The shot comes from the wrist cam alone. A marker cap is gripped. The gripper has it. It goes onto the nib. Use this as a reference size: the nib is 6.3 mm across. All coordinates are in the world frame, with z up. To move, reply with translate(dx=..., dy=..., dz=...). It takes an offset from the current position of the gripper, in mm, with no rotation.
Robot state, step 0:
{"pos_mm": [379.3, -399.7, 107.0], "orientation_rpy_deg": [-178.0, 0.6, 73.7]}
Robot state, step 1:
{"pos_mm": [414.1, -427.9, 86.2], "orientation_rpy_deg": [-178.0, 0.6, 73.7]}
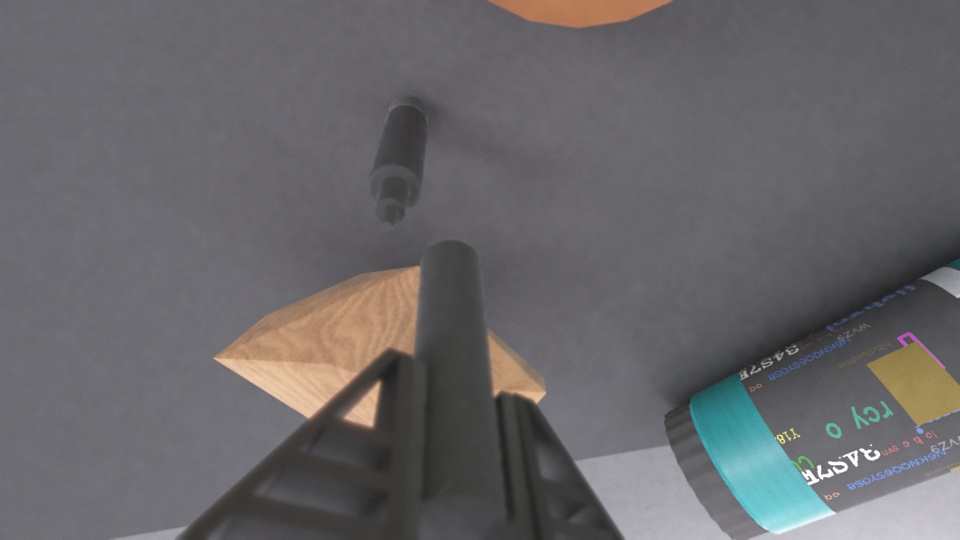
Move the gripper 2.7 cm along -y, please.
translate(dx=0.0, dy=-27.0, dz=0.0)

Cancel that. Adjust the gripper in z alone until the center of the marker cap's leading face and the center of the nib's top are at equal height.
translate(dx=0.0, dy=0.0, dz=-0.3)
